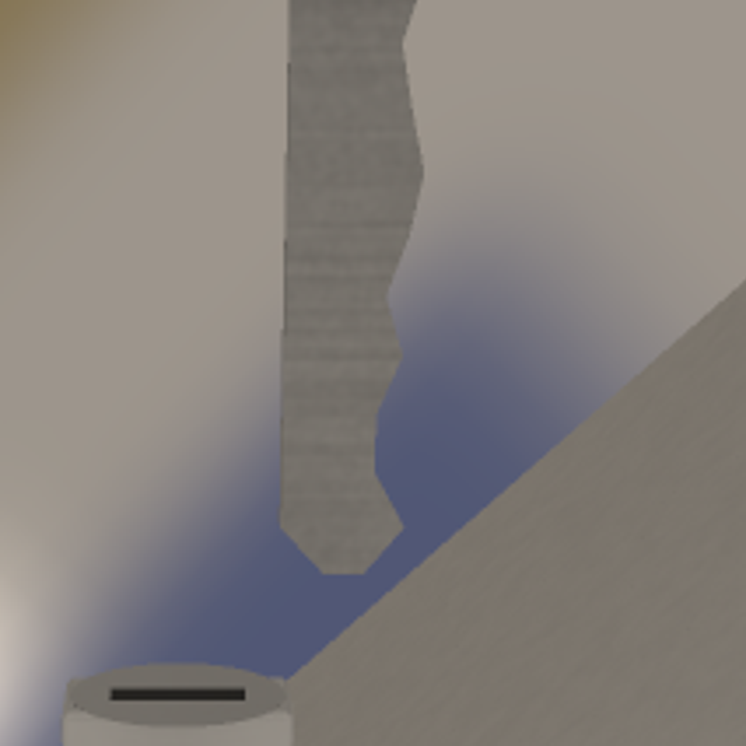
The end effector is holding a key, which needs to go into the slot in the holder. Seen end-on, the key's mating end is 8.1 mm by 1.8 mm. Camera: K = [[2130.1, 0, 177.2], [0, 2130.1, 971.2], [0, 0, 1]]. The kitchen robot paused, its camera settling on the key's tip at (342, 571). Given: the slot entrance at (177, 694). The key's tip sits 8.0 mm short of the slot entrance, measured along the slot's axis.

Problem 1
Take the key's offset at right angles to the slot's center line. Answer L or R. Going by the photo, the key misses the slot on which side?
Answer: R
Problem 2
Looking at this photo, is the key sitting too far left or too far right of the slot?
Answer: It's sitting too far right.
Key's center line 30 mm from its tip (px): (358, 60)
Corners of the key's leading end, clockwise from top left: (322, 568), (359, 567), (362, 574), (324, 575)
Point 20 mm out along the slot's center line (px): (177, 379)
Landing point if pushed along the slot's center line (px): (338, 692)
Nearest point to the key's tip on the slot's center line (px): (177, 573)
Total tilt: 0°
